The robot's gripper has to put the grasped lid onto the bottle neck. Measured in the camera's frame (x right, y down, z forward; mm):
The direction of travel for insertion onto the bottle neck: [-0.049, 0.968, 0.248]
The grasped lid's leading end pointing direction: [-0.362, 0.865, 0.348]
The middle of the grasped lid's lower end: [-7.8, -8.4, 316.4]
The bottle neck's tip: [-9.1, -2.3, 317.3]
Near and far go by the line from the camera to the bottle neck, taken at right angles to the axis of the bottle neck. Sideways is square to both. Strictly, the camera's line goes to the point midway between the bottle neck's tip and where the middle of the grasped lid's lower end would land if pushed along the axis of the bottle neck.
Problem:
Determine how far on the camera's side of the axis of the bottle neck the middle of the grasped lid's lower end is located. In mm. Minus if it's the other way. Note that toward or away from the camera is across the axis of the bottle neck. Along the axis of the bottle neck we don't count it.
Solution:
-1
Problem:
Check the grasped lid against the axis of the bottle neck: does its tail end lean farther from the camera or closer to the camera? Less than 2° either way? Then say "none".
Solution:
Closer
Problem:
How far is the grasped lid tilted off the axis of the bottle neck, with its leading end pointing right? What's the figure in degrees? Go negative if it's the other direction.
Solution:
-18
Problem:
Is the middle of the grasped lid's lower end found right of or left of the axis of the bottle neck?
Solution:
Right
